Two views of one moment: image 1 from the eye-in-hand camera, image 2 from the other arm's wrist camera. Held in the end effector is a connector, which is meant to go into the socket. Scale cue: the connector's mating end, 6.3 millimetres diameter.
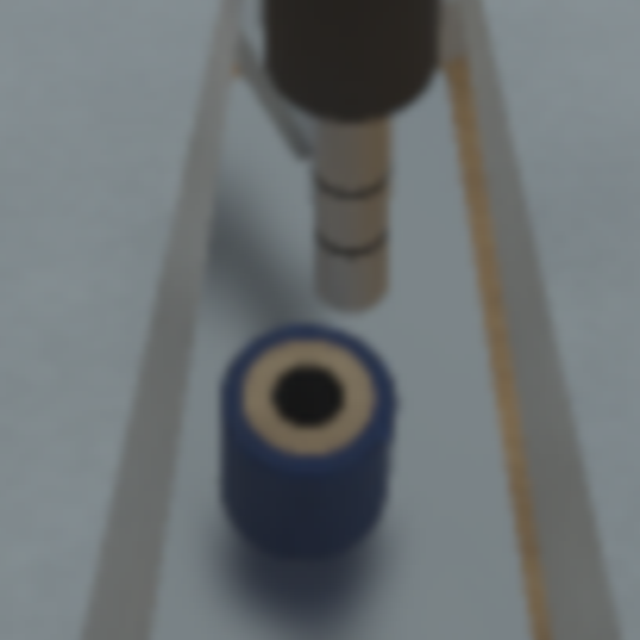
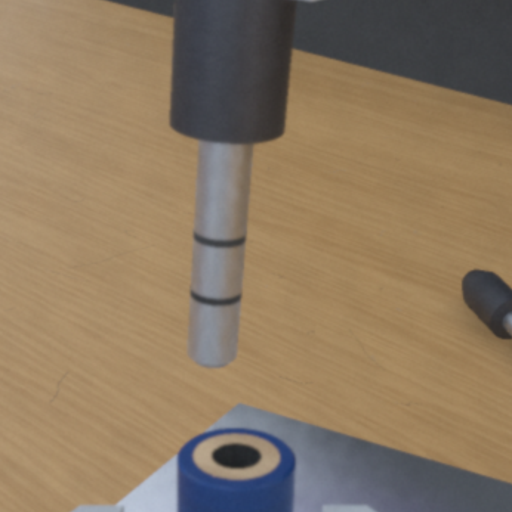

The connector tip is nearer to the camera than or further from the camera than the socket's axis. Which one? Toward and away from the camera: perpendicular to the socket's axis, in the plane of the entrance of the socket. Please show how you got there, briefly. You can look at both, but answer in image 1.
Image 1: lower end at (351, 288), socket at (308, 396)
Image 2: lower end at (211, 360), socket at (236, 456)
Let g be the gap along the axis, d the offset away from image 1's camera, and s the offset to the right in image 1
s ≈ 3.1 mm
In image 1 it looks 8.9 mm out along the axis: 0.55 g + 0.84 d - 0.01 s = 8.9
In image 2 it looks 12.1 mm out along the axis: 0.85 g - 0.42 d + 0.31 s = 12.1
Solving: g = 13.9 mm, d = 1.6 mm
Final answer: Further
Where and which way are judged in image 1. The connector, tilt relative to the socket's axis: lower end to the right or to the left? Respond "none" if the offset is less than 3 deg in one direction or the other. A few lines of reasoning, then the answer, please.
Lower end at (351, 288)
30 mm back along its center line: (351, 55)
If it were straight, that would be at (368, 47)
The difference has a component of 16.6 px to the left
At about 13.3 px/mm, that's 16.6 / 13.3 = 1.2 mm
Its upper end leans asin(1.2 / 30) = 2° that way, so its lower end points to the right
Final answer: none
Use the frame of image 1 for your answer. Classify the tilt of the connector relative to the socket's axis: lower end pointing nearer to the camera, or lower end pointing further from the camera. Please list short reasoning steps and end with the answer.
Lower end at (351, 288)
30 mm back along its center line: (351, 55)
If it were straight, that would be at (368, 47)
The difference has a component of 8.5 px nearer to the camera
At about 9.77 px/mm, that's 8.5 / 9.77 = 0.9 mm
Its upper end leans asin(0.9 / 30) = 2° that way, so its lower end points further from the camera
Final answer: Further
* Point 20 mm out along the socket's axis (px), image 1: (315, 256)
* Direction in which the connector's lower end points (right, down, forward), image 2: [-0.06, 0.85, 0.52]
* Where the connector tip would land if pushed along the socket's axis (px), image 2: (210, 453)
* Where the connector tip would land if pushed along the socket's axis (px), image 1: (344, 382)
